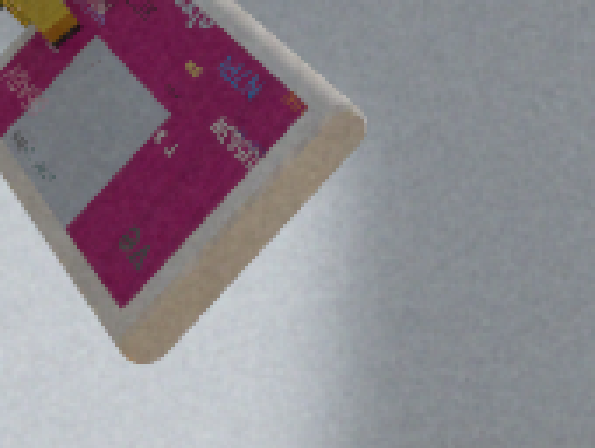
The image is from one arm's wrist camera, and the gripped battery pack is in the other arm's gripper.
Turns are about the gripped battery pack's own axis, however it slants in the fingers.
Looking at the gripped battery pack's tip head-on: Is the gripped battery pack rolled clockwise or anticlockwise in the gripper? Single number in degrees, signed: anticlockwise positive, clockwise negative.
11
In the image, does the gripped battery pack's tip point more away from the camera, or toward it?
Toward
